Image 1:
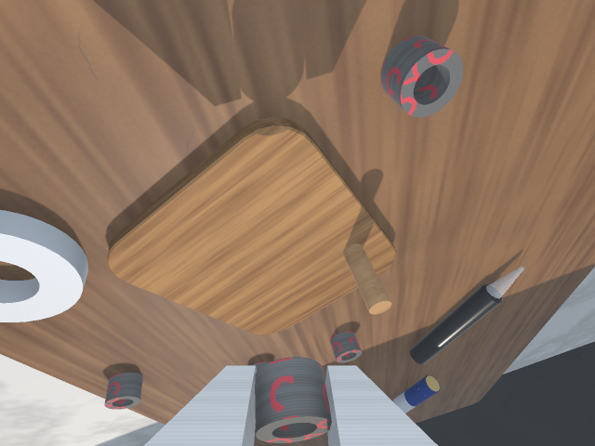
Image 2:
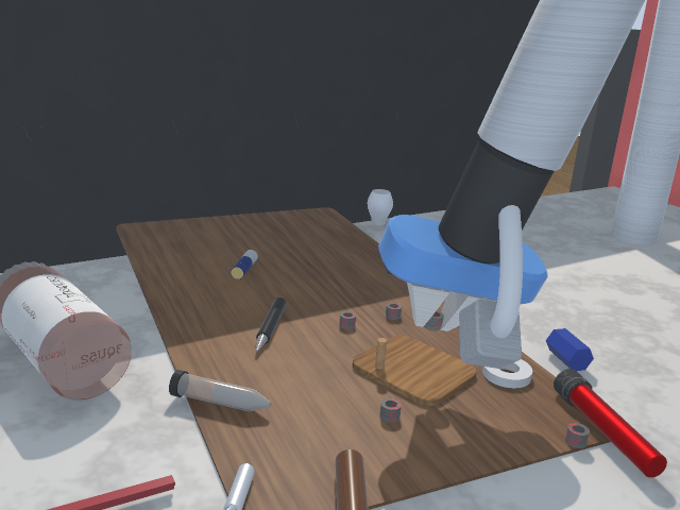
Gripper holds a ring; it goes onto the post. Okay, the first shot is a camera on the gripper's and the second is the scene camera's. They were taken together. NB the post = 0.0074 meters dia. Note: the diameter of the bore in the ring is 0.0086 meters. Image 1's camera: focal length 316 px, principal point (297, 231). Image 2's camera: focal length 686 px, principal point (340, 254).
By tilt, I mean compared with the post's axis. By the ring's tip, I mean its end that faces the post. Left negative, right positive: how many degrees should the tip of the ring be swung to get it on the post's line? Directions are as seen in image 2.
7°
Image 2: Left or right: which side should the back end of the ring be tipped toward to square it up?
Left
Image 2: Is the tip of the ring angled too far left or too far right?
Too far left
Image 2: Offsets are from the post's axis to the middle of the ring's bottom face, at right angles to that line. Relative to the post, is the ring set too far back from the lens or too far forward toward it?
Too far forward toward the lens, 3.6 mm.
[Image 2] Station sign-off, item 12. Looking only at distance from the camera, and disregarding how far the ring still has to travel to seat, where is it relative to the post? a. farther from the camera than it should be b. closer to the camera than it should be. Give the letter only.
b
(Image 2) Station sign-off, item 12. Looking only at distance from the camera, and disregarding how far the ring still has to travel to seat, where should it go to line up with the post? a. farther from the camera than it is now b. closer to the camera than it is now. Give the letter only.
a
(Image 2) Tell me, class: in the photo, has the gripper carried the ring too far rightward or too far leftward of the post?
It has carried it too far rightward.
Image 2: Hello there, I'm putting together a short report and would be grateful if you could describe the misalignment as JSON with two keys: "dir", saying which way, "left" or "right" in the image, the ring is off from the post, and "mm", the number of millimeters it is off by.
{"dir": "right", "mm": 36.3}
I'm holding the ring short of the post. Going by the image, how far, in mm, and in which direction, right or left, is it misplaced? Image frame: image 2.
36.3 mm, right
